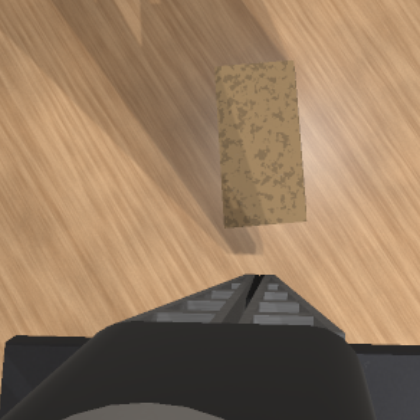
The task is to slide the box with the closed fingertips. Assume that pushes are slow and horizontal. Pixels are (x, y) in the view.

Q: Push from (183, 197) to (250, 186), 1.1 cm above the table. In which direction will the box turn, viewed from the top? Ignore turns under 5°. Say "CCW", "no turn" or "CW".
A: CCW
